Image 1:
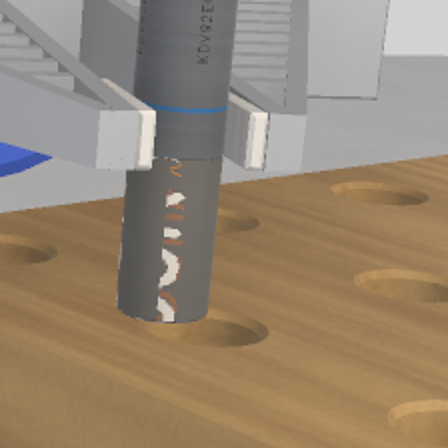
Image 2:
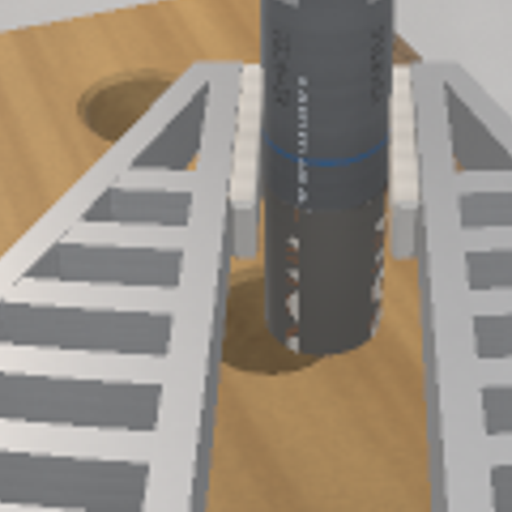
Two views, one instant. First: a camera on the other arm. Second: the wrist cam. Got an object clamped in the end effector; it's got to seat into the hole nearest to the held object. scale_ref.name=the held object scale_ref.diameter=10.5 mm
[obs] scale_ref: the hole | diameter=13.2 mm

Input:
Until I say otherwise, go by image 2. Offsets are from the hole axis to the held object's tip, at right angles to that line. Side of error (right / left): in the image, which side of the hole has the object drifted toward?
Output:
Right
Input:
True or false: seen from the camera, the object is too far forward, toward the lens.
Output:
True
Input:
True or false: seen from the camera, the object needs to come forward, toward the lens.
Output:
False
